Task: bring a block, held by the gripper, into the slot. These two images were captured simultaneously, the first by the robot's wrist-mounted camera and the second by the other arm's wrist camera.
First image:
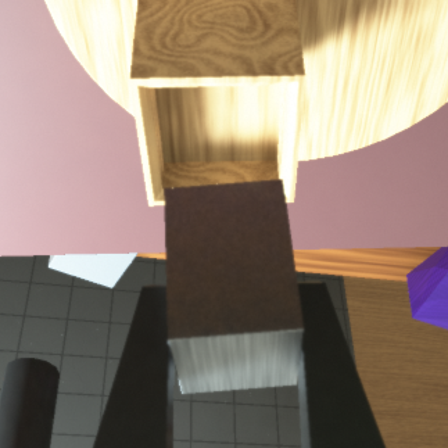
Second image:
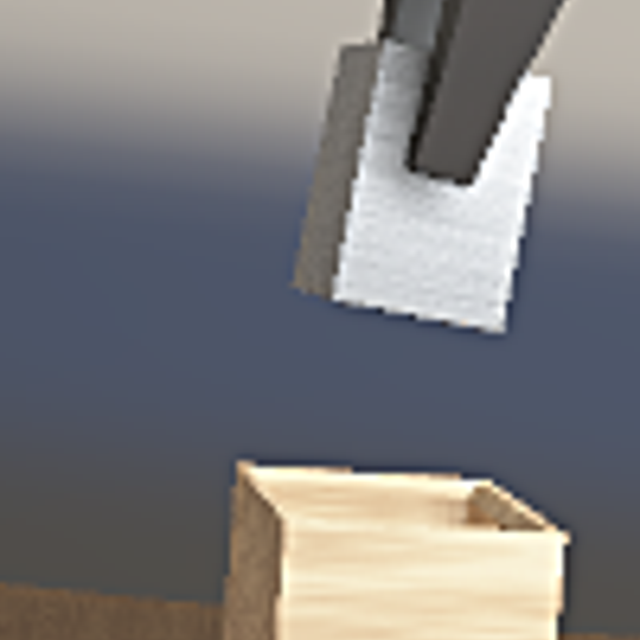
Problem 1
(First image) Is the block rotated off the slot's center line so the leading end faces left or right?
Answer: left
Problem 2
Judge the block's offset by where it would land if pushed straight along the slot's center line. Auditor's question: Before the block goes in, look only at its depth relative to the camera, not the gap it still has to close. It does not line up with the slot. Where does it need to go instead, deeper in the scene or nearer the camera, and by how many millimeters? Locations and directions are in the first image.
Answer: Deeper in the scene, 2 mm
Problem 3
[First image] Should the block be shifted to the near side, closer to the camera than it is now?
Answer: No
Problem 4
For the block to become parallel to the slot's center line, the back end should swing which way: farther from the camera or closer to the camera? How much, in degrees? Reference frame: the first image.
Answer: closer, 6°
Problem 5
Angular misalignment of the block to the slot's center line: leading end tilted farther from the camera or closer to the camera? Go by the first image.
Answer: closer
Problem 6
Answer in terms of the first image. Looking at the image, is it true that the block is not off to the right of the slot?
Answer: No
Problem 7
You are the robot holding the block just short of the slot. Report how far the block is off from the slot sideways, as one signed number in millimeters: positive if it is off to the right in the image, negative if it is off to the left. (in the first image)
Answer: +1 mm
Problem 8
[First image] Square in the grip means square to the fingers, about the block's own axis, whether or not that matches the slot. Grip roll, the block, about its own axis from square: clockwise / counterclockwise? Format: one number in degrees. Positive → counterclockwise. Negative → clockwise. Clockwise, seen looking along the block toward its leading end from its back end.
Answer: 2
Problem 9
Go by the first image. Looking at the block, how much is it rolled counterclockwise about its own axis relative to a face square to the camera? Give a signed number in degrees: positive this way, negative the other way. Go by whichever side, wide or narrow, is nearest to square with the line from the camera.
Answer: 0
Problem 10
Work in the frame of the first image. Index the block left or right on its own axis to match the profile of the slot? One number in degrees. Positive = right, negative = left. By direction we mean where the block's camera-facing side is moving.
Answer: 2
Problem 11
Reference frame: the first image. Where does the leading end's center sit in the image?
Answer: (226, 220)
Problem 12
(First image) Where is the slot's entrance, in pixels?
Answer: (219, 147)
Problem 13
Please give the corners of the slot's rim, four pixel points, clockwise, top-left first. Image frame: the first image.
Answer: (148, 93), (287, 91), (280, 192), (162, 194)
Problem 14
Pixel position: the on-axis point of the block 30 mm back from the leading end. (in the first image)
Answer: (238, 364)
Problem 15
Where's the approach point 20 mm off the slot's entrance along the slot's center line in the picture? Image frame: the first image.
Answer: (220, 217)
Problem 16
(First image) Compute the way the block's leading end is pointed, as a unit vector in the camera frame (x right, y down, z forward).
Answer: [-0.07, -0.88, 0.47]
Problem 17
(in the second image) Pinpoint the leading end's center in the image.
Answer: (393, 309)
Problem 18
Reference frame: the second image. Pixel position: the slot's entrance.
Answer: (393, 498)
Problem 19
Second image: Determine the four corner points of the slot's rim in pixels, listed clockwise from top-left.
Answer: (266, 471), (469, 483), (530, 527), (308, 516)
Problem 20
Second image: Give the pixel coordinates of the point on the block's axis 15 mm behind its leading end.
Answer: (417, 186)
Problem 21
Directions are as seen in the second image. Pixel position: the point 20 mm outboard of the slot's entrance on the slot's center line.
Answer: (409, 334)
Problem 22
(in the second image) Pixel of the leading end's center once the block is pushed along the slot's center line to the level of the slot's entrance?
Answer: (376, 496)
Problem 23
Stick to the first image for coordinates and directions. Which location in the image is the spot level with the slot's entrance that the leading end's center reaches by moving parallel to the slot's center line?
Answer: (224, 139)
